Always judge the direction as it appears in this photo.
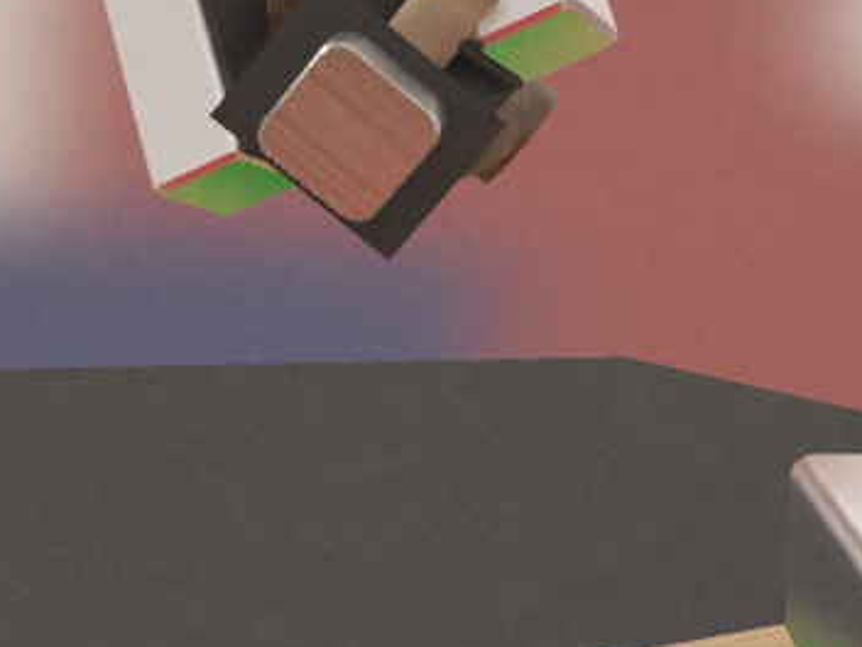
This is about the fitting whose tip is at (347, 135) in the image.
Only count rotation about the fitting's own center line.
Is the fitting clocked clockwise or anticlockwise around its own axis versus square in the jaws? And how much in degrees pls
24° anticlockwise
